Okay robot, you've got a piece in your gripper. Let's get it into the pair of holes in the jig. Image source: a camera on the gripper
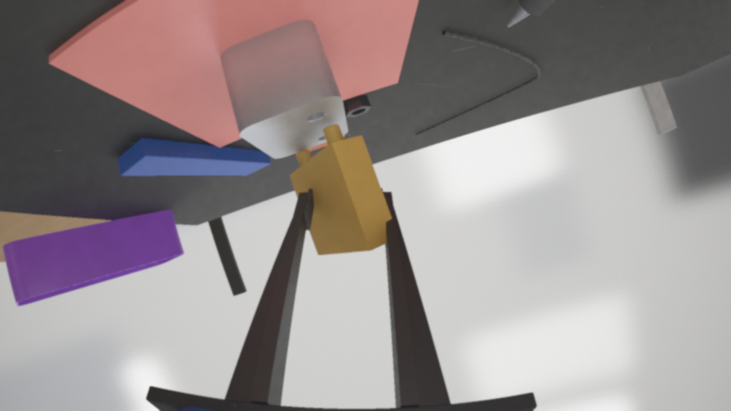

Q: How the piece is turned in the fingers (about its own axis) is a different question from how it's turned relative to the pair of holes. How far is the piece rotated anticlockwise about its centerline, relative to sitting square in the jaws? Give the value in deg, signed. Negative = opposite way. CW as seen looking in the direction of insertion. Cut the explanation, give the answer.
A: -32
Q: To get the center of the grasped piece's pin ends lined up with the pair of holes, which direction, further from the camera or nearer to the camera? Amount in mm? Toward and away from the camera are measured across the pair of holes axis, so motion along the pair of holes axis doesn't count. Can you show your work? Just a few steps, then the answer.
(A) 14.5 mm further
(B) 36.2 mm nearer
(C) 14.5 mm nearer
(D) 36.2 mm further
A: Leading end at (315, 140), pair of holes at (321, 128)
Gap along the axis ≈ 1.1 mm
Pushed straight in, it lands at (314, 138)
Its miss has a component of 7.4 px further from the camera
Scale that way ≈ 0.51 px/mm
Offset = 7.4 / 0.51 = 14.5 mm
Answer: C
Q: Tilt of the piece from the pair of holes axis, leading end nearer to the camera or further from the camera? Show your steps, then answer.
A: If it were straight, the piece would be seen about 75° from end-on
It's seen about 78° from end-on
Its back end leans 78 - 75 = 3° further from the camera, so its leading end points nearer to the camera
Answer: nearer
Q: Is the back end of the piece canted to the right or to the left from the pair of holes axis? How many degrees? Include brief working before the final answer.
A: Leading end at (315, 140)
50 mm back along its center line: (346, 228)
If it were straight, that would be at (345, 228)
The difference has a component of 0.8 px to the right
At about 1.9 px/mm, that's 0.8 / 1.9 = 0.4 mm
Its back end leans asin(0.4 / 50) = 0° that way
Answer: 0°
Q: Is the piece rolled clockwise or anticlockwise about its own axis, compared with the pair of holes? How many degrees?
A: clockwise, 31°
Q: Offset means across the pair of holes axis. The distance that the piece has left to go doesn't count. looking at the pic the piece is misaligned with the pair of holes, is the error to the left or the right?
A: to the left
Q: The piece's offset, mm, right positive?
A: -5.2 mm
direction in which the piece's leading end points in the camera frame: [-0.34, -0.94, -0.02]
